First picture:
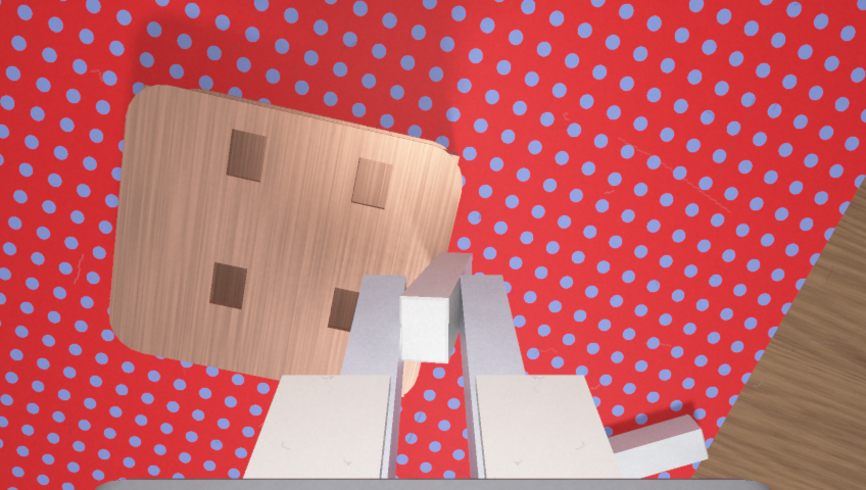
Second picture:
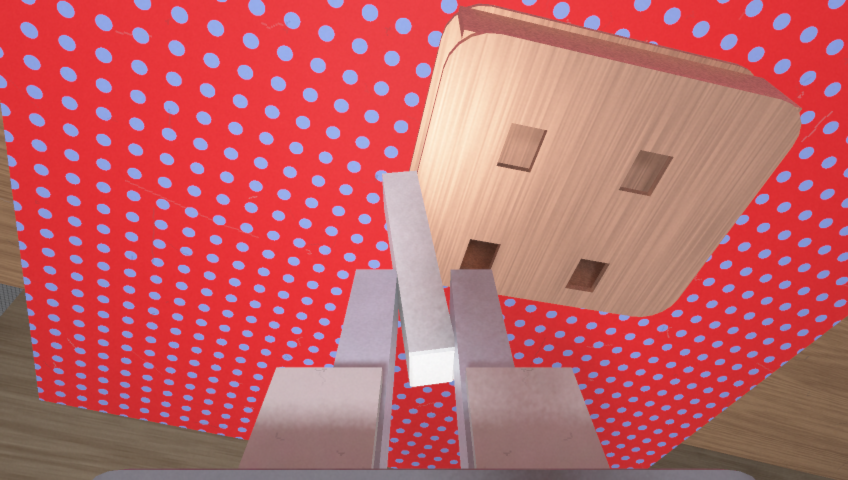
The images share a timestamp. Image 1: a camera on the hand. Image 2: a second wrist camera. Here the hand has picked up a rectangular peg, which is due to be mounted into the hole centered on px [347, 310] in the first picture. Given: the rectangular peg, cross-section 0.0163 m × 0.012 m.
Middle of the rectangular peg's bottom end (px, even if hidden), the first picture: (456, 273)
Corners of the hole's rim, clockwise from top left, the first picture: (334, 287), (367, 294), (358, 333), (327, 327)
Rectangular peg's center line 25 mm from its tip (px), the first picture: (448, 287)
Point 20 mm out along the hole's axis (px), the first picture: (338, 331)
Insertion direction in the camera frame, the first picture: [0.00, -0.24, 0.97]
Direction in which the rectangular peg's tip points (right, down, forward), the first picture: [0.15, -0.13, 0.98]
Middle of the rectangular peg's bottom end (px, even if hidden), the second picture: (399, 189)
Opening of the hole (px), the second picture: (521, 148)
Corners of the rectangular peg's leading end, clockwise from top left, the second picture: (383, 173), (414, 171), (414, 203), (385, 206)
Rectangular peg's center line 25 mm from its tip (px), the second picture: (408, 237)
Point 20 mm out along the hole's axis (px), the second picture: (530, 180)
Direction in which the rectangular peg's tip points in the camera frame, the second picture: [-0.15, -0.70, 0.70]
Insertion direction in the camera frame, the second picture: [0.00, -0.63, 0.78]
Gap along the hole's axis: 1.7 mm
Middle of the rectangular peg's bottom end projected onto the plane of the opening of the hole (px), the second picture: (399, 186)
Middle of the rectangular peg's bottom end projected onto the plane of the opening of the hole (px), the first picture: (455, 272)

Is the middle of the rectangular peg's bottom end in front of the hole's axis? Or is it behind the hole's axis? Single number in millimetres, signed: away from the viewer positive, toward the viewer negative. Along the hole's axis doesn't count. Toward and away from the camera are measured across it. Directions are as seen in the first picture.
-22.8

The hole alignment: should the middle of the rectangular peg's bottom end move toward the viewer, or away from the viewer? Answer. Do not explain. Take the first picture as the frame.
Away

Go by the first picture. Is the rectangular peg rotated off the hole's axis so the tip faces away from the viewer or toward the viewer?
Away

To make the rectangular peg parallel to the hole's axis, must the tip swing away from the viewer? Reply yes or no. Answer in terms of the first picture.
No

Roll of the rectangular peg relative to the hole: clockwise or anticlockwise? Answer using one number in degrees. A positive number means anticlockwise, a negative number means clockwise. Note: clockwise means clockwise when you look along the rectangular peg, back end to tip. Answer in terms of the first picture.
+13

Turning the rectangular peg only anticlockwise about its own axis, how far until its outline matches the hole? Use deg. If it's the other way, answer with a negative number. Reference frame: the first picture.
-13

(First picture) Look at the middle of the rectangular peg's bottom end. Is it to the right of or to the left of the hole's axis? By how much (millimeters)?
38.6 mm right

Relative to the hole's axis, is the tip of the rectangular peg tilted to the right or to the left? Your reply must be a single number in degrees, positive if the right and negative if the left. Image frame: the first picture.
+10

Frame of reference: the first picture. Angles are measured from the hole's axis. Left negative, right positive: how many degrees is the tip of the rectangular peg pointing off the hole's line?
10°

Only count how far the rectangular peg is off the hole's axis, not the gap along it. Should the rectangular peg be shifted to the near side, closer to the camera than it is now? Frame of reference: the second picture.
Yes

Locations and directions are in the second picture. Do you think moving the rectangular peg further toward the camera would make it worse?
No
